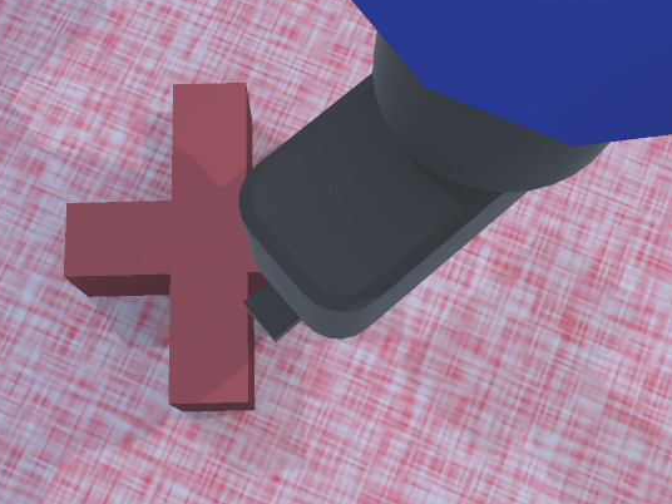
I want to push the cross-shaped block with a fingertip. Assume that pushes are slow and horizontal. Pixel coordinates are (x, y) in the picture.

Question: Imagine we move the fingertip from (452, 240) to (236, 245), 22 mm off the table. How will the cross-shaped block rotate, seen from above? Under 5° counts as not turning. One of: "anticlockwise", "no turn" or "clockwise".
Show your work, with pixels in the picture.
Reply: In the picture, it goes mostly left.
The center of mass is at (214, 248). Projected to the push's height, it's at (212, 244).
The push's line passes through the center of mass.
Pushing left, through the center of mass, slides it with almost no turn.
Answer: no turn
